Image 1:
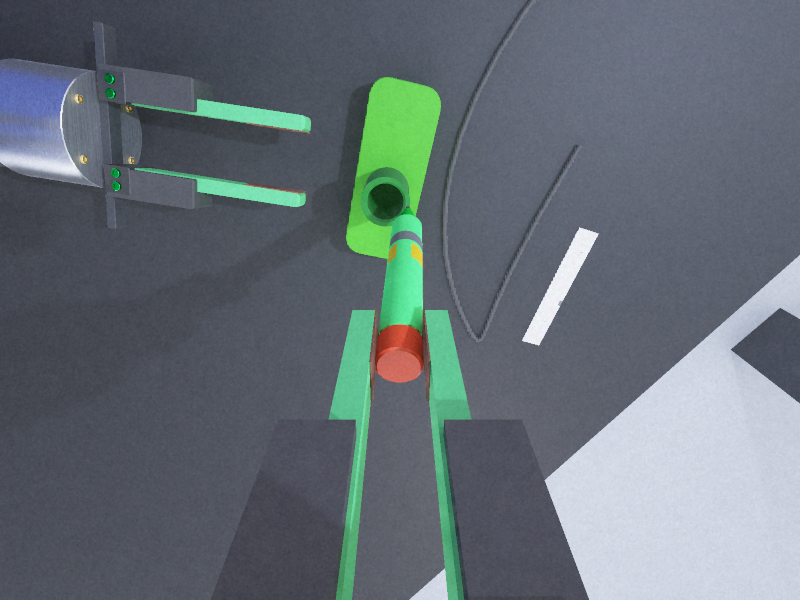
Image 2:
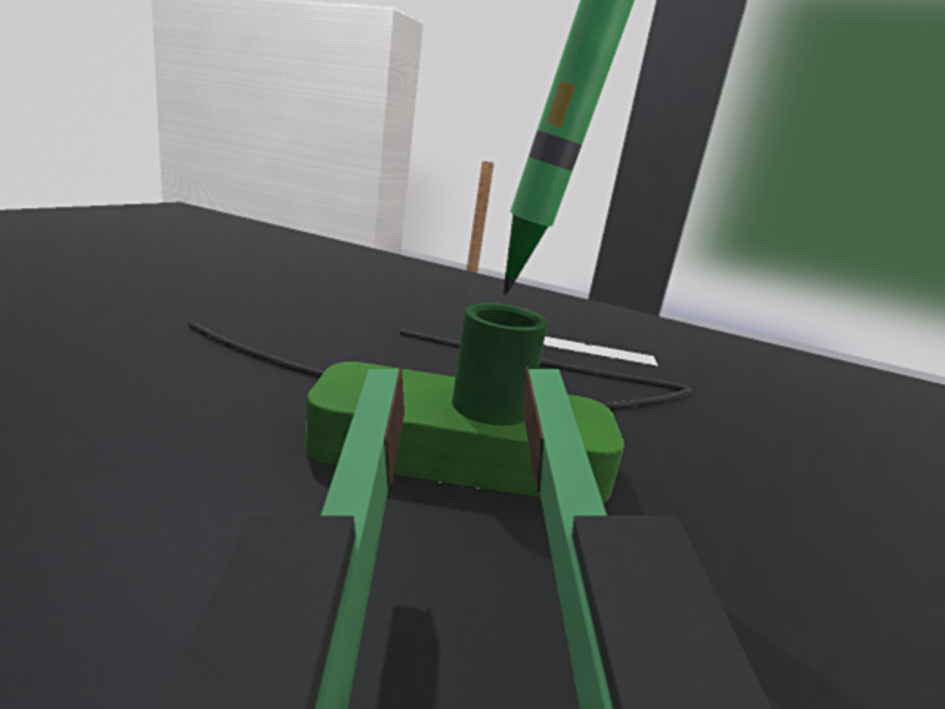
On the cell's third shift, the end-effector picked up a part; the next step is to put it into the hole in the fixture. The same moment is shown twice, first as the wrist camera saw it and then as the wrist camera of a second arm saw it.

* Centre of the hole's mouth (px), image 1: (385, 202)
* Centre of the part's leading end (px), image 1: (408, 206)
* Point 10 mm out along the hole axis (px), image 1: (384, 206)
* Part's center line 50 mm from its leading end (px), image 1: (406, 243)
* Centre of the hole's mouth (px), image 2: (506, 315)
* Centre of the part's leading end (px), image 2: (504, 294)
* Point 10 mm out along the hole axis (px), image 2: (510, 290)
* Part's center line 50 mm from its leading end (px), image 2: (547, 170)
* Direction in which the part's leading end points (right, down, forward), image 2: [-0.30, 0.88, 0.36]
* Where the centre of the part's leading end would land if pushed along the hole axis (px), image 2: (503, 304)
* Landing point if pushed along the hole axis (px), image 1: (408, 205)

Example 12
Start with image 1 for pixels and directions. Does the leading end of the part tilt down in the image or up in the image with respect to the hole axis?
Up

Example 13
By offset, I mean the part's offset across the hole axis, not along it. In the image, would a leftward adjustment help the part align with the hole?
Yes

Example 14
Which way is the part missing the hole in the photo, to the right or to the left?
It's missing it to the right.

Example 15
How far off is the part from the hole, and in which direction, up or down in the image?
2 mm down

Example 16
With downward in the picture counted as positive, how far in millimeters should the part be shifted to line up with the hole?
-2 mm

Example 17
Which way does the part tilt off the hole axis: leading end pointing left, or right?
Right

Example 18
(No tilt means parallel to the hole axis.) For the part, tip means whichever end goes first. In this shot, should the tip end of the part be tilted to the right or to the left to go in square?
It should be tilted to the left.
